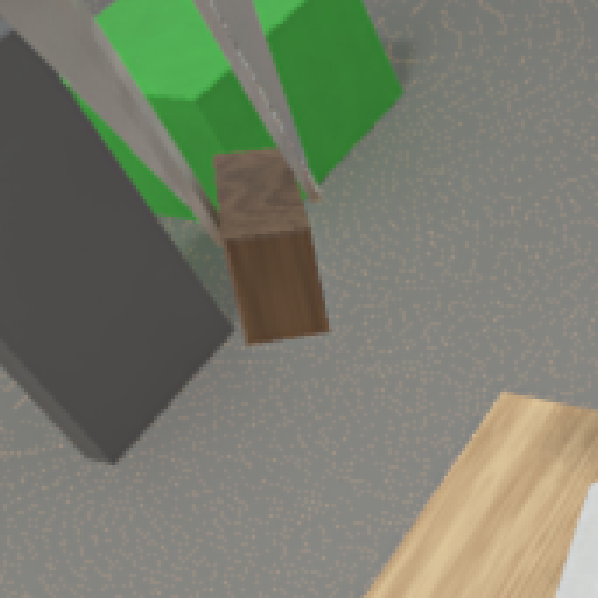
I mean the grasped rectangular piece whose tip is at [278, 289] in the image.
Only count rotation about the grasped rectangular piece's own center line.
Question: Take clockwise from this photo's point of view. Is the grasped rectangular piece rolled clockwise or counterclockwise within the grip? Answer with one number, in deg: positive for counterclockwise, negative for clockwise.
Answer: -18
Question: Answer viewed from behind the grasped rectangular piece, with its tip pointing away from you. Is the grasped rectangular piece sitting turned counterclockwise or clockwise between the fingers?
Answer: Counterclockwise
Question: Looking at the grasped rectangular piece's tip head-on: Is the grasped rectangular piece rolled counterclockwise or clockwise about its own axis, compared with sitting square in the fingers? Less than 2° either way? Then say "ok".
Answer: Clockwise
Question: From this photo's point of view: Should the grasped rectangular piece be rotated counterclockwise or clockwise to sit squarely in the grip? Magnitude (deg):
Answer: 18° counterclockwise
